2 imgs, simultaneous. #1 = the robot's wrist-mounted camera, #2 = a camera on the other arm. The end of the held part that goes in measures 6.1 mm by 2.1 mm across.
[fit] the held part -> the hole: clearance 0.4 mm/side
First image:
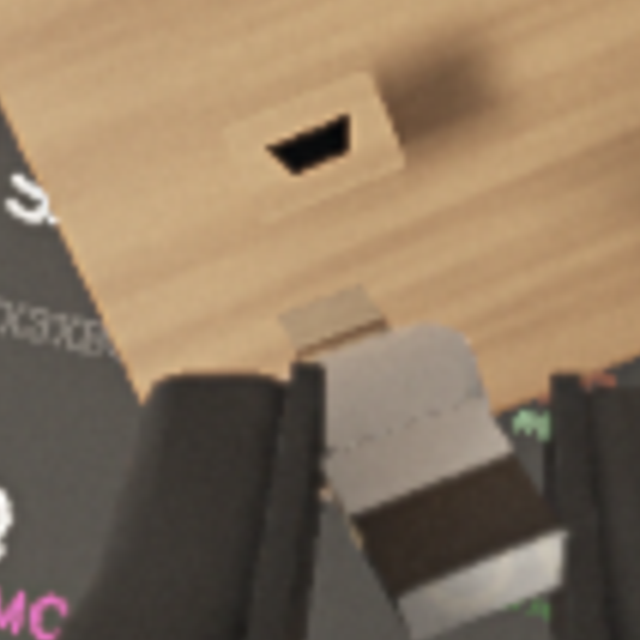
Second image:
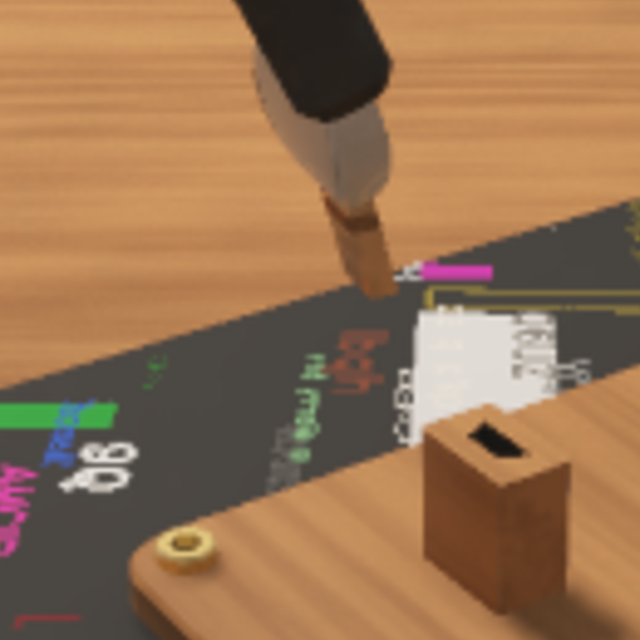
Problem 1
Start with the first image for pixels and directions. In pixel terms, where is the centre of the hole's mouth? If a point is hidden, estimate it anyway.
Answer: (314, 147)
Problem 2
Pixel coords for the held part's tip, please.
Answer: (323, 312)
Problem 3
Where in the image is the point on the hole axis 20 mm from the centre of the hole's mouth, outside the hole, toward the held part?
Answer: (301, 144)
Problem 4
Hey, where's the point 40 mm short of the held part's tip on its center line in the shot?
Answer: (488, 585)
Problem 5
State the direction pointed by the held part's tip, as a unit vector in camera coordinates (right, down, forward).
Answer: [-0.32, -0.45, 0.84]
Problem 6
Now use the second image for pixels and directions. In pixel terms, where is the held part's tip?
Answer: (369, 281)
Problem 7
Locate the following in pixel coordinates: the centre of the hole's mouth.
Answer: (495, 442)
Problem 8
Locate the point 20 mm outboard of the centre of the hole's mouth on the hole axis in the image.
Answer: (498, 233)
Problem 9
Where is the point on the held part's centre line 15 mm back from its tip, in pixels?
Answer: (328, 138)
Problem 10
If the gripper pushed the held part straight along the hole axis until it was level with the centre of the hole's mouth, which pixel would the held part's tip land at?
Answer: (372, 462)
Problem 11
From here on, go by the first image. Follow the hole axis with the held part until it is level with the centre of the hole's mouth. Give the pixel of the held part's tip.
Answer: (331, 292)
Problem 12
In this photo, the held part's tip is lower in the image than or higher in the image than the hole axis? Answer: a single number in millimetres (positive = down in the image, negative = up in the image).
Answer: 11.1
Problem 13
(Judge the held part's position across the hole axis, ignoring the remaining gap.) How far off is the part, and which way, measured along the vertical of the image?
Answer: 11.1 mm toward the bottom
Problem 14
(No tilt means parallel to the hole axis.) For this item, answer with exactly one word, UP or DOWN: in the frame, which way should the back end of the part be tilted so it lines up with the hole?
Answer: UP
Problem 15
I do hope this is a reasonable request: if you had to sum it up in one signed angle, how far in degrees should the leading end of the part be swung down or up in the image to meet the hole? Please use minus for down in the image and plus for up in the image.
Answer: -14°
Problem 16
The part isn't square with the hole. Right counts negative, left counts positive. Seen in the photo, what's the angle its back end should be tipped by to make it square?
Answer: 13°
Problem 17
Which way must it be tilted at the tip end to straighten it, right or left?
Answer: right
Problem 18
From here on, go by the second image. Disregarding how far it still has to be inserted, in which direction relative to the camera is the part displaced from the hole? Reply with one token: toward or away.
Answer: toward
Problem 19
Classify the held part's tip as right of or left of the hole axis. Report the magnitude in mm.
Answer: left, 10.6 mm
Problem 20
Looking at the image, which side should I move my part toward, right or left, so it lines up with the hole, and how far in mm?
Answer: Right, 10.6 mm
